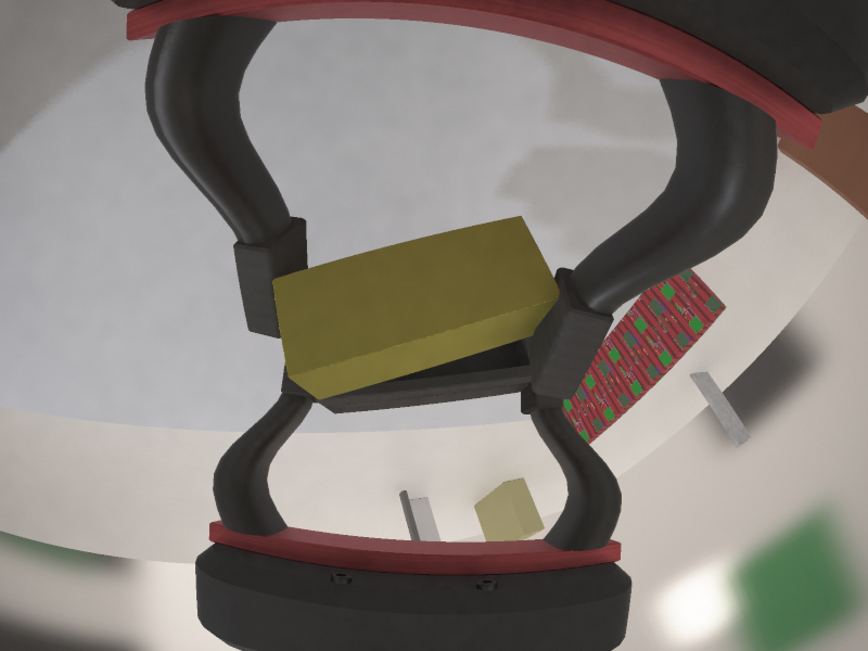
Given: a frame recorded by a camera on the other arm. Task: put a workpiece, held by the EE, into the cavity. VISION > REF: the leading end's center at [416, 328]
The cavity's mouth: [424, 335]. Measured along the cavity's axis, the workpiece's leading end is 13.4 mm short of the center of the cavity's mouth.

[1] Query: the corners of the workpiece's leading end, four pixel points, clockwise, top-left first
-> [302, 321], [501, 266], [532, 335], [318, 400]
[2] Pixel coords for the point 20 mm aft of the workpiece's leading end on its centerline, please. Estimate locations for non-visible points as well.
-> [416, 287]
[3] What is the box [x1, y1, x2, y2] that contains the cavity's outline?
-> [323, 288, 530, 388]
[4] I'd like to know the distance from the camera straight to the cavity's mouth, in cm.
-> 9.7 cm
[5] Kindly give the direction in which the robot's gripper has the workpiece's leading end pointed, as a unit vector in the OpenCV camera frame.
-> [-0.04, 0.37, 0.93]
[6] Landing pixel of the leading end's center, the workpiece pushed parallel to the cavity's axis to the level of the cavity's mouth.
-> [416, 347]
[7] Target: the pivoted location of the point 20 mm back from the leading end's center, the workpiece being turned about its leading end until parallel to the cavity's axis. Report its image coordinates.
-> [416, 287]
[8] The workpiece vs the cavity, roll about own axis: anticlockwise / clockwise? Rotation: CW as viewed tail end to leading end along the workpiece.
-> Anticlockwise
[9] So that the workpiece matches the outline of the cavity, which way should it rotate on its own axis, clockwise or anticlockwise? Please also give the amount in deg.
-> Clockwise, 11 deg
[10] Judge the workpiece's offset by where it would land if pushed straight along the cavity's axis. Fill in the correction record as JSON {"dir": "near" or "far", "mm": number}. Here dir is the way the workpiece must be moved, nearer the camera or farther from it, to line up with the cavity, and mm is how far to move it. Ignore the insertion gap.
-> {"dir": "far", "mm": 3}
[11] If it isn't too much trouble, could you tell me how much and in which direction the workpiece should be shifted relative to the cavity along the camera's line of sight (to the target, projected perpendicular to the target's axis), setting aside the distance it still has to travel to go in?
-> 3 mm away from the camera
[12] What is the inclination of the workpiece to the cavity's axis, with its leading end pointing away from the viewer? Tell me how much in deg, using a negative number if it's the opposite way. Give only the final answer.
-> 0
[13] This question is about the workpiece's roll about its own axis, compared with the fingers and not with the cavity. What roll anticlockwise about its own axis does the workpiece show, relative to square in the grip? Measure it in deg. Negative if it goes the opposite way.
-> 30
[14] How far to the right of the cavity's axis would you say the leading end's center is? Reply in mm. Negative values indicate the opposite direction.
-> -2
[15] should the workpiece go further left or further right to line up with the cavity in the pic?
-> further right
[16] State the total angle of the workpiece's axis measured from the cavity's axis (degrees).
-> 0 deg
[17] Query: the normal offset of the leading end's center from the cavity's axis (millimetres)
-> 4 mm
